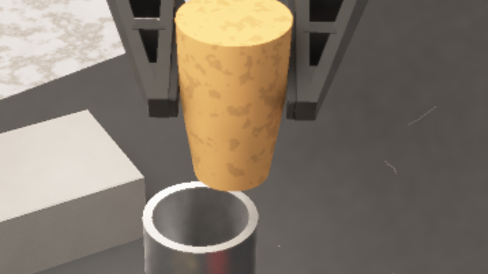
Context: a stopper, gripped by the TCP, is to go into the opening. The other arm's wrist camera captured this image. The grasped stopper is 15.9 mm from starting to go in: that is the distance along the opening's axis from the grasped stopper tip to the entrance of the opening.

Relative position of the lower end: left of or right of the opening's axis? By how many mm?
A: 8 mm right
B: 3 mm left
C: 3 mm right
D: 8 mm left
A
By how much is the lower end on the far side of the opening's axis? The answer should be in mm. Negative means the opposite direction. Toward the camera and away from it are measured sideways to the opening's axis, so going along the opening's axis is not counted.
-1
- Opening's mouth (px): (200, 215)
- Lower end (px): (231, 169)
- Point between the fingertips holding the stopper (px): (232, 109)
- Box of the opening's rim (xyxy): [151, 186, 249, 246]
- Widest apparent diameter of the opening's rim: 97 px
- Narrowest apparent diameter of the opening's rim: 60 px
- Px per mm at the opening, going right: 3.7
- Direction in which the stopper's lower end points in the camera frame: [-0.01, 0.77, 0.63]
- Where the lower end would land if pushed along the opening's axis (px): (231, 217)
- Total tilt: 0°
